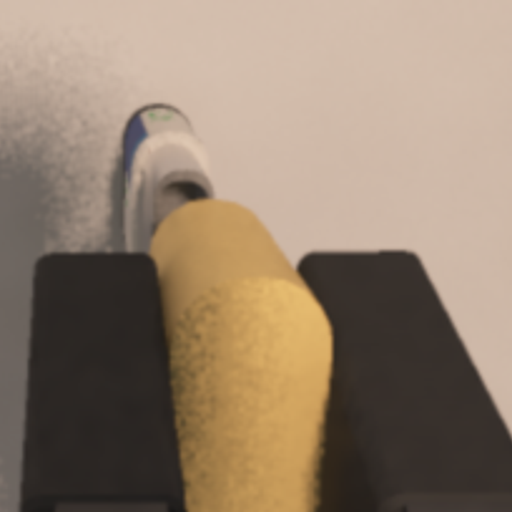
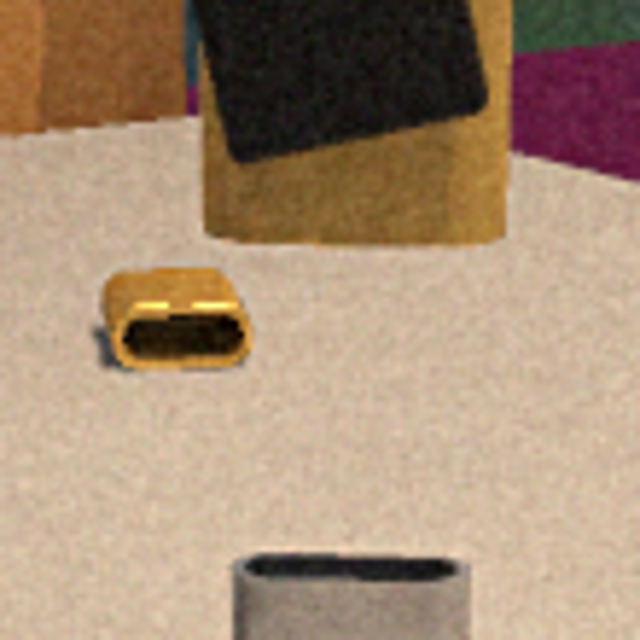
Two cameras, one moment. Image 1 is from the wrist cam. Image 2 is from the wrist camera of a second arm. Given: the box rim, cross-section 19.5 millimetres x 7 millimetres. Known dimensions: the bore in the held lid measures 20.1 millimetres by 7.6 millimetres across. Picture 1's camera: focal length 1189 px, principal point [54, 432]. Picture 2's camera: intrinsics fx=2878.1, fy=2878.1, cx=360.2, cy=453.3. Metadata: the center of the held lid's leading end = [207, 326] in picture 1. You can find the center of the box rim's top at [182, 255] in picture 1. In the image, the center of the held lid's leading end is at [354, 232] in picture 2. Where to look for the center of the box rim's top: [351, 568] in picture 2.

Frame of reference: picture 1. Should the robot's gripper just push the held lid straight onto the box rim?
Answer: Yes. It's lined up and straight, so slide it straight on.

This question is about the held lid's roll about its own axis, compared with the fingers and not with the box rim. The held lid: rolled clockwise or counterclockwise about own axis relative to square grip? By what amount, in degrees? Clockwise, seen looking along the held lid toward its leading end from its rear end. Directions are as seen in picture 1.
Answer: 0°
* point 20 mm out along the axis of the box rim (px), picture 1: [198, 303]
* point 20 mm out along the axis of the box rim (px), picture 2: [353, 327]
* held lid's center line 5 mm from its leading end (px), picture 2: [354, 168]
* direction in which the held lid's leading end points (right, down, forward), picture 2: [-0.01, 0.96, 0.28]
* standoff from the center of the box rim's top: 27.7 mm
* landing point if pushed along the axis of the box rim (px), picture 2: [351, 568]
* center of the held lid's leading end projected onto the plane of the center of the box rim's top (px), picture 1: [182, 255]
